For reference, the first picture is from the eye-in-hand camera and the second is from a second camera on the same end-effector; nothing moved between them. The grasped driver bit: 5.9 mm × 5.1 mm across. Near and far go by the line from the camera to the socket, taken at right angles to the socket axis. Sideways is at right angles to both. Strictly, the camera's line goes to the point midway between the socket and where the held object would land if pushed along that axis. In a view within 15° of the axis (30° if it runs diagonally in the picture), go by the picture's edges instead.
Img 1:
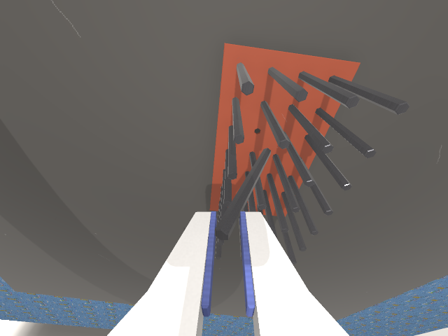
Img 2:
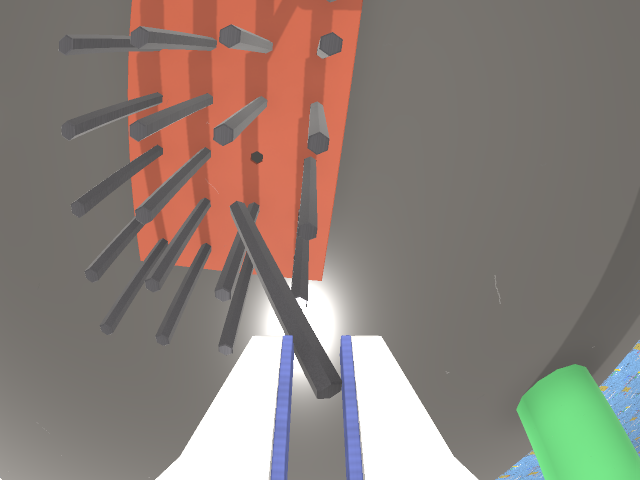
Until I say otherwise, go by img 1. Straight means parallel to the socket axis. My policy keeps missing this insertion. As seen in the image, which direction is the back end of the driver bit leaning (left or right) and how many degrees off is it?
Left, 19 degrees

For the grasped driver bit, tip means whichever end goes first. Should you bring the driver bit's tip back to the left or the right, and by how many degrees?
The left, 19°

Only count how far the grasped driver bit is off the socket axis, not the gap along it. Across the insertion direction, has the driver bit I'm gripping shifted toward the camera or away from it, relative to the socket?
It has shifted toward the camera.

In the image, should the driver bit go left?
Yes

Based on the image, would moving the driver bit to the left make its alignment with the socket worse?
No

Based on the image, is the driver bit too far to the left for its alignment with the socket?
No

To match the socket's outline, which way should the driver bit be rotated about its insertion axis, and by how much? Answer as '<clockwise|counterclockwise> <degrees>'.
clockwise 7

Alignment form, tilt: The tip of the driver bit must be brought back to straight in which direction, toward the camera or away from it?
The tip must be brought back 15° toward the camera.

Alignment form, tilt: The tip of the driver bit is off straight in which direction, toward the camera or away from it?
The tip is off straight by 15° away from the camera.

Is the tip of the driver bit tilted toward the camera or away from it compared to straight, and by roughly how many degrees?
Away from the camera, 15°
